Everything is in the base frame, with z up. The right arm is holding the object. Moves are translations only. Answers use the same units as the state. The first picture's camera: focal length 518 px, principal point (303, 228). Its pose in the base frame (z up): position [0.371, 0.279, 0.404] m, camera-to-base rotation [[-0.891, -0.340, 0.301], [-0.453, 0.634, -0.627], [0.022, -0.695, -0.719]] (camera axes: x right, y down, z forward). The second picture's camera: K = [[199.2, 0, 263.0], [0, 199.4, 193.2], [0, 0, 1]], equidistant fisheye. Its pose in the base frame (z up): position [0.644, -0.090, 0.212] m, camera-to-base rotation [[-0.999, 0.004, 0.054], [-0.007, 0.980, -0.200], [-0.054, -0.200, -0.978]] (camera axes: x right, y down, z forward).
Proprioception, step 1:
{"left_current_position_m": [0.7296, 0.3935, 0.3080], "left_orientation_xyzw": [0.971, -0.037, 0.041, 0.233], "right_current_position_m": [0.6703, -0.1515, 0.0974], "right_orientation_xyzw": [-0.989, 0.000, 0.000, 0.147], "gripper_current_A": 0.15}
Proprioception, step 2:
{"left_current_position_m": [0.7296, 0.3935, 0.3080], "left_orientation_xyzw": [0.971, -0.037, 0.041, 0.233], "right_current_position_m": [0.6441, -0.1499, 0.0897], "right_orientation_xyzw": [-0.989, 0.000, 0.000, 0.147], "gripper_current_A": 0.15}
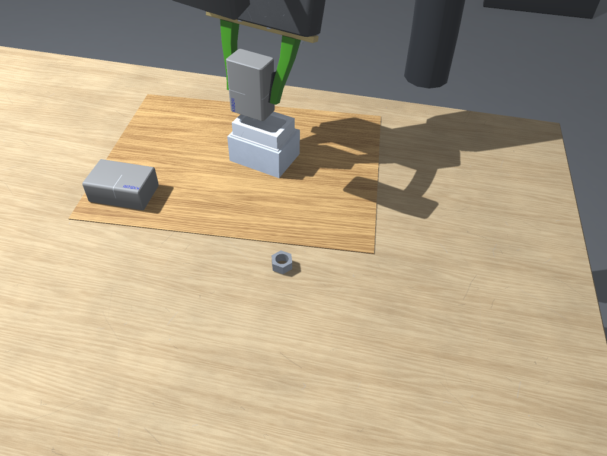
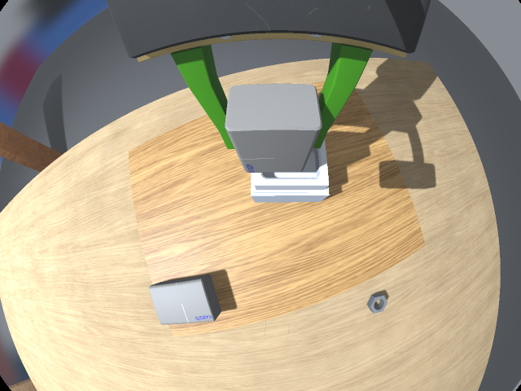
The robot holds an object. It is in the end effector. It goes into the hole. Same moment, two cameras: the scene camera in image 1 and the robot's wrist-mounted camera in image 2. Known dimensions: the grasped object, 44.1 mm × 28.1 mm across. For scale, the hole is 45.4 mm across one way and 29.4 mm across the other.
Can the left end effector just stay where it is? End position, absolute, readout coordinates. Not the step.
[0.7296, 0.3935, 0.3080]
